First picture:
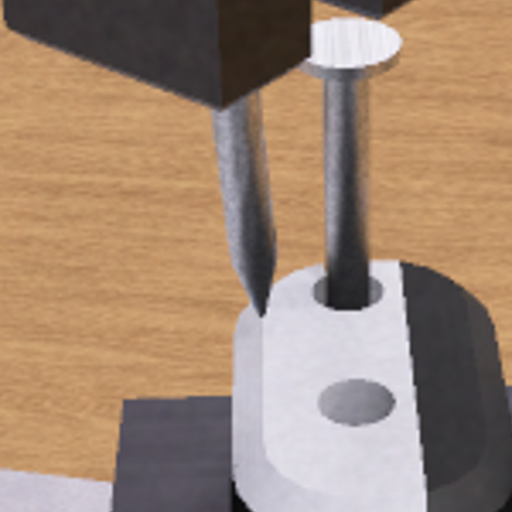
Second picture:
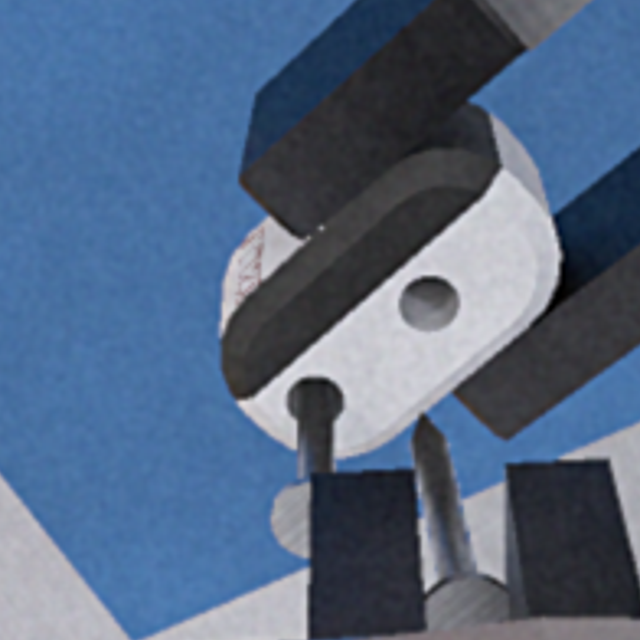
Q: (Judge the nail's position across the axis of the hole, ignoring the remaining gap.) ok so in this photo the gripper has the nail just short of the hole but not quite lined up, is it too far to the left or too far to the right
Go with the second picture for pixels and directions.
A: too far to the left

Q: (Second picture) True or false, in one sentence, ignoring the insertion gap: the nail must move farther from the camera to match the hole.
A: False, it must not move farther from the camera.

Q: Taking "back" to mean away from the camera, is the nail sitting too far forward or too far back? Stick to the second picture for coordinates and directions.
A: too far back

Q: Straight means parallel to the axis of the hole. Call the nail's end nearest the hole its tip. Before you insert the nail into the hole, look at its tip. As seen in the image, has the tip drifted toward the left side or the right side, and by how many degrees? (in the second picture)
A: The left side, 3 degrees

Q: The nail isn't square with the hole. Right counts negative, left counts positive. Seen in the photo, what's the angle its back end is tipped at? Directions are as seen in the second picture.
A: -3°

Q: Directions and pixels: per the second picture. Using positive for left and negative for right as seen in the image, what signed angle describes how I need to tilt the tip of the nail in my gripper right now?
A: -3°

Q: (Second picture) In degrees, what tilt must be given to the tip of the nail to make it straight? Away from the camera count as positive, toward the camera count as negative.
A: +2°

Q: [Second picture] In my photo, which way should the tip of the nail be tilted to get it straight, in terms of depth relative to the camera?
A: Away from the camera
